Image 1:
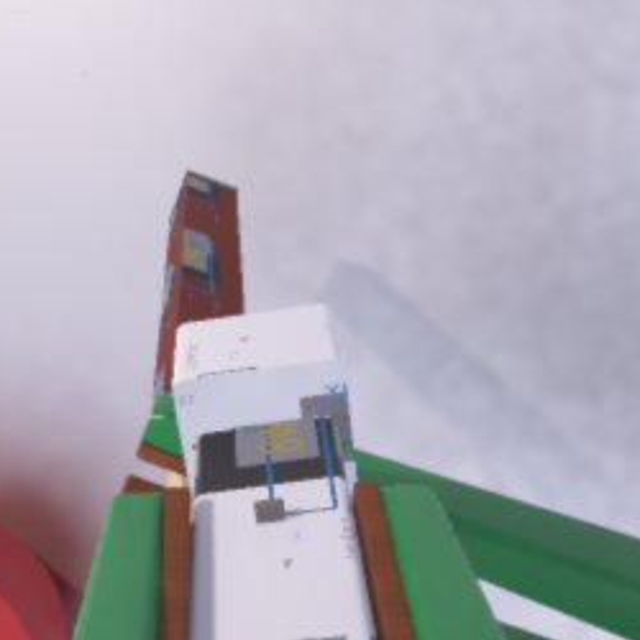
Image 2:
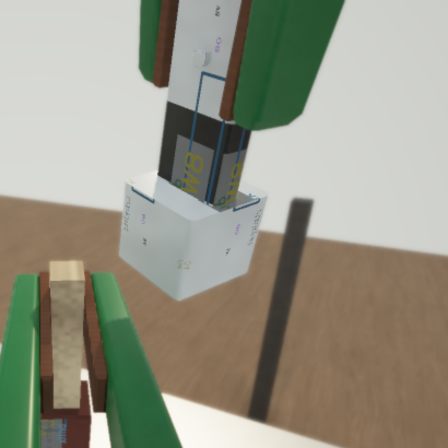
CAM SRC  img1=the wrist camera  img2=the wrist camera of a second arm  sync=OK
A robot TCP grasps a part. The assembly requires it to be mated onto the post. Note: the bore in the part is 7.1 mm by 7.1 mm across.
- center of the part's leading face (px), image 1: (263, 384)
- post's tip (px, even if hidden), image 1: (196, 528)
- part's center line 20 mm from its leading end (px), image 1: (269, 465)
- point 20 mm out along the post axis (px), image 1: (195, 621)
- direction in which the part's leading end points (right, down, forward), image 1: [0.01, -0.54, 0.84]
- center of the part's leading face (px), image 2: (181, 263)
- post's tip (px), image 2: (66, 270)
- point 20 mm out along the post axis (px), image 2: (68, 173)
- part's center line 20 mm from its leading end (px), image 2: (198, 164)
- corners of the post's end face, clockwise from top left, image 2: (49, 261), (82, 260), (85, 280), (50, 280)
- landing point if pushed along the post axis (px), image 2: (180, 268)
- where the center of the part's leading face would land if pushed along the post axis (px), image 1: (263, 380)
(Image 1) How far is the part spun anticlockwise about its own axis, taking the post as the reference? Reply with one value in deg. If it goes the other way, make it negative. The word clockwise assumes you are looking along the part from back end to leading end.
+29
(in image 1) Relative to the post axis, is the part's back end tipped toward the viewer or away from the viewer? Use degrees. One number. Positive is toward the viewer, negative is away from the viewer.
0
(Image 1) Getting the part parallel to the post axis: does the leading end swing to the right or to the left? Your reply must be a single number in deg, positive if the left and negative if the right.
0
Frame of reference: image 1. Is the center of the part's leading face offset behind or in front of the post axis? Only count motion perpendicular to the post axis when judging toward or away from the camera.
in front
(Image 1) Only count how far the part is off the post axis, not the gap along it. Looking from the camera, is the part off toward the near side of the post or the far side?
Near side
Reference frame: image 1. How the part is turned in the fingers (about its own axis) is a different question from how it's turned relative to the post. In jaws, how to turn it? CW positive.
+7°
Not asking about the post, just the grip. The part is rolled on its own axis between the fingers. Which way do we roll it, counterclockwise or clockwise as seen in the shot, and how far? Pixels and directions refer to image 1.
Clockwise, 7°
